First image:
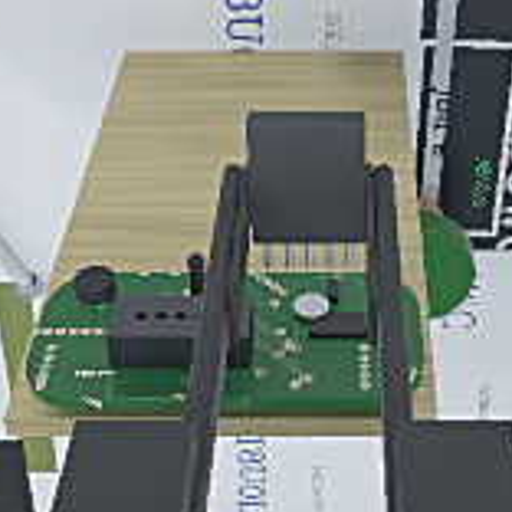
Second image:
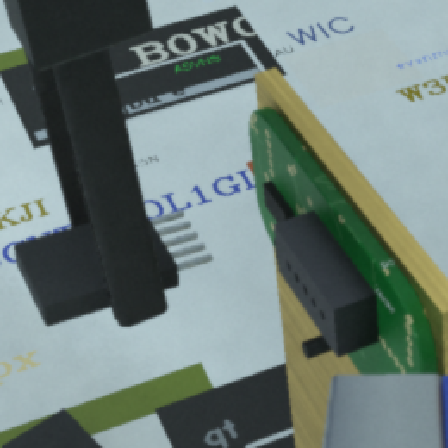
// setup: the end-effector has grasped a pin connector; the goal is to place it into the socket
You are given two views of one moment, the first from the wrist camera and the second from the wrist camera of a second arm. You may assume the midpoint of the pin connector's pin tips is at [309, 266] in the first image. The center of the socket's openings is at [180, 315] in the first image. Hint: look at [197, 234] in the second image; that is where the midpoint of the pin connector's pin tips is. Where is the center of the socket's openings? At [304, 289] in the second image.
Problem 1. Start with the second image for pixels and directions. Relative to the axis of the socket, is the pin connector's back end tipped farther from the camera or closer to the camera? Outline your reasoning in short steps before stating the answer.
If it were straight, the pin connector would be seen about 78° from end-on
It's seen about 76° from end-on
Its back end leans 78 - 76 = 2° closer to the camera, so its tip points farther from the camera
So: closer
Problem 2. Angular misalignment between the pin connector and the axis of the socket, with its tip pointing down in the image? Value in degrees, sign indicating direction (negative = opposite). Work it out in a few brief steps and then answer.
Tip at [197, 234]
30 mm back along its center line: [35, 283]
If it were straight, that would be at [36, 290]
The difference has a component of 7.2 px up in the image
At about 5.76 px/mm, that's 7.2 / 5.76 = 1.2 mm
Its back end leans asin(1.2 / 30) = 2° that way, so its tip points down in the image
So: 2
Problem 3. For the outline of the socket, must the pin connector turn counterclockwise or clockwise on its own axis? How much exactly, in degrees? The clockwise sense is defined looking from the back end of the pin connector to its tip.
0°
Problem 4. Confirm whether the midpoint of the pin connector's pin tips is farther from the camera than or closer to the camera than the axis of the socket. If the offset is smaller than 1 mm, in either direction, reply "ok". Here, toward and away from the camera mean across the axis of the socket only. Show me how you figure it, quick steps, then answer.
The second image: tip at [197, 234], socket at [304, 289]
The first image: tip at [309, 266], socket at [180, 315]
Let g be the gap along the axis, d the offset away from the second image's camera, and s the offset downward in the second image
s ≈ -15.3 mm
In the second image it looks 15.0 mm out along the axis: 0.97 g + 0.26 d + 0.01 s = 15.0
In the first image it looks 22.7 mm across the axis (right is positive): 0.85 d - 0.52 s = 22.7
Solving: g = 11.0 mm, d = 17.3 mm
So: farther
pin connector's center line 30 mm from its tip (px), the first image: [306, 124]
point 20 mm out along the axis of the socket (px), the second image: [196, 329]
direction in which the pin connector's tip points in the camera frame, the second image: [0.90, -0.24, 0.37]
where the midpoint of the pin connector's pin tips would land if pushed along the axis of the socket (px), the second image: [253, 215]
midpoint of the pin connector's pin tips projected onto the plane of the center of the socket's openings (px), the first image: [310, 314]
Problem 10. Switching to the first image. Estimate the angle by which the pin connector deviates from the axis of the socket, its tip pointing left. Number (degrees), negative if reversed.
0
